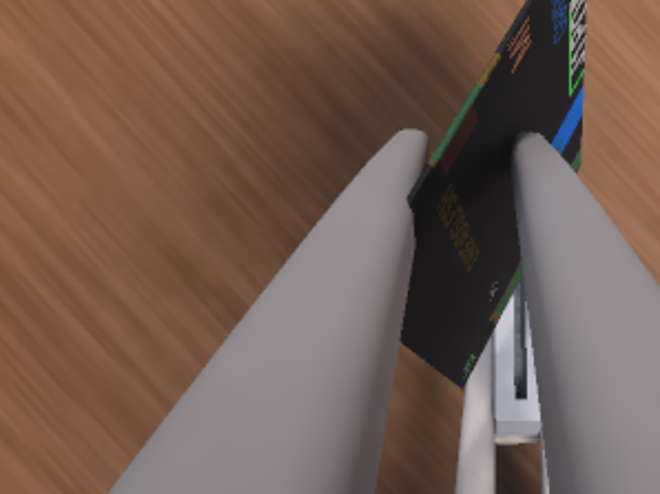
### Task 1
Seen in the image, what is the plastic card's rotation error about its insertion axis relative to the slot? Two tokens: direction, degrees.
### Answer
clockwise 29

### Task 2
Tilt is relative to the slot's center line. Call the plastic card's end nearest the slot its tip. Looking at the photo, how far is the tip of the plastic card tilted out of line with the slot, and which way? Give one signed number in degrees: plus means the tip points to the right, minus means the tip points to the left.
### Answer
5°

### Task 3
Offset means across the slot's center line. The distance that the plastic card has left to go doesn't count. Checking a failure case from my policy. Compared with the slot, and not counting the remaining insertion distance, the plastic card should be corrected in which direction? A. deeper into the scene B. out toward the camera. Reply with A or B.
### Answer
A

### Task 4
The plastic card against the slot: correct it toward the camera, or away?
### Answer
away

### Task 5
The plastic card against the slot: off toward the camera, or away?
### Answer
toward the camera

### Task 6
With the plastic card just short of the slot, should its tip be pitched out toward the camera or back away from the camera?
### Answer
Out toward the camera

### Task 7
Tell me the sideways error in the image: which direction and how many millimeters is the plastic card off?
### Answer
Right, 0.9 mm

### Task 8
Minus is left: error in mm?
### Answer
0.9 mm

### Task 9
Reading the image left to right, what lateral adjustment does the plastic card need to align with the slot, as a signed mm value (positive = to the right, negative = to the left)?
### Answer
-0.9 mm

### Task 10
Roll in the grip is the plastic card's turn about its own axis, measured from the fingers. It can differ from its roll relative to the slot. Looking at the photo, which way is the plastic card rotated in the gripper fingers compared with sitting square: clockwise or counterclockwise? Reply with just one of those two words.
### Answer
clockwise
